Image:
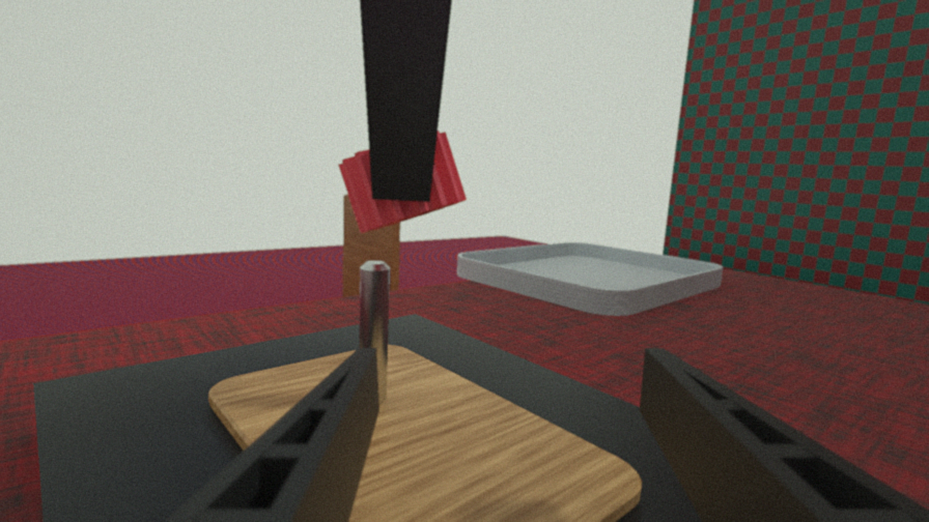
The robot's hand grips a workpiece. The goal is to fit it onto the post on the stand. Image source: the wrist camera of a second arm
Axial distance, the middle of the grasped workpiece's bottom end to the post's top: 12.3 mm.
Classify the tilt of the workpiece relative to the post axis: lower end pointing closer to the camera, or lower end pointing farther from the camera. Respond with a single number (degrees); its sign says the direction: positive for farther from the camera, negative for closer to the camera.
-8
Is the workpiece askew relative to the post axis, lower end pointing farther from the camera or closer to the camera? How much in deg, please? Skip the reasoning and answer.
8 deg closer
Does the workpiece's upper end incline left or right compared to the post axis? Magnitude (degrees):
20 deg left
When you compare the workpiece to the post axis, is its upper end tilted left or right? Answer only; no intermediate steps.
left
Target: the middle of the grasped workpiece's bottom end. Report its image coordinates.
[414, 216]
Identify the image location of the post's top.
[375, 262]
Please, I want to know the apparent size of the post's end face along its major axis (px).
18
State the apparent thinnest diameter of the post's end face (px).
3
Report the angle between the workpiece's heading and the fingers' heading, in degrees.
21
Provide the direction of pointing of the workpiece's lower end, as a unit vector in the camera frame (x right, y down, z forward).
[0.30, 0.95, 0.08]
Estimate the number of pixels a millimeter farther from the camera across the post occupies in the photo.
0.7
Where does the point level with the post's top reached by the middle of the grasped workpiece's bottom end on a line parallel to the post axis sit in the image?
[412, 261]
